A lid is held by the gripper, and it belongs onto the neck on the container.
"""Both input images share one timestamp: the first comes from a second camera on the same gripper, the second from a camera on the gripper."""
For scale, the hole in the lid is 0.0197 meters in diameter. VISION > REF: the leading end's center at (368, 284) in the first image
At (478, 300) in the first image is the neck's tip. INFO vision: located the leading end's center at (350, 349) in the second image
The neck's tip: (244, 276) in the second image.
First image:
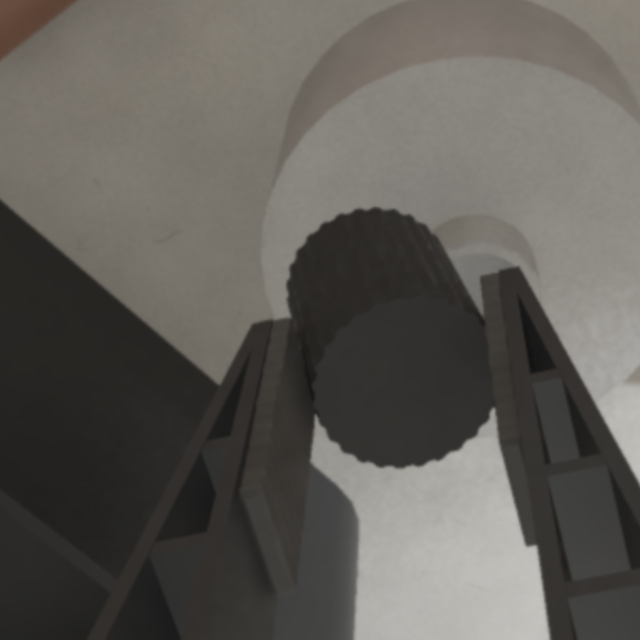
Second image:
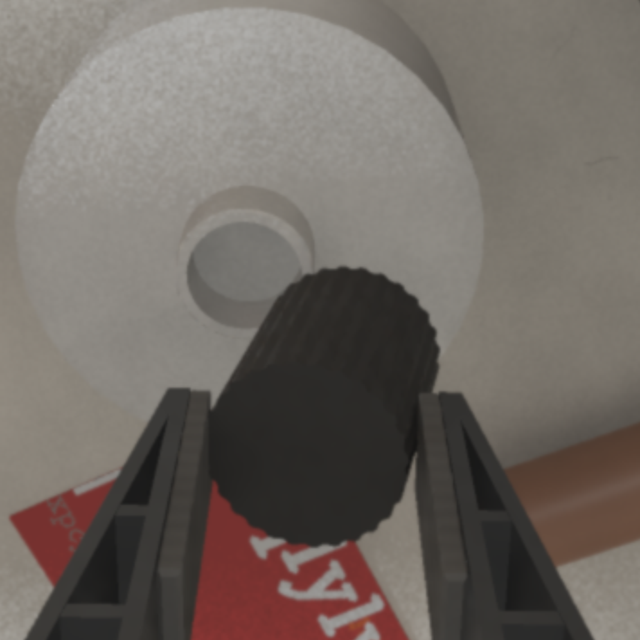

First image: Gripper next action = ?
Swing the lid's back end 11° left and 2° to the far side, pivoting on its leading end. Move the lid 15 mm right and 5 mm to the far side. Then push it straight on.
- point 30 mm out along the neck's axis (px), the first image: (491, 420)
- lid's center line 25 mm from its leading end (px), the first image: (404, 372)
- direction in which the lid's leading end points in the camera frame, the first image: [-0.18, -0.32, 0.93]
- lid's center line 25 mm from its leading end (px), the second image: (310, 443)
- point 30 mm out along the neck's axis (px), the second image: (229, 382)
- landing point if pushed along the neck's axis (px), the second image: (350, 335)
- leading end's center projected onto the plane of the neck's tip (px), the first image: (369, 270)

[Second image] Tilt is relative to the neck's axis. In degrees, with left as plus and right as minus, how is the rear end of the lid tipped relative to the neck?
+12°
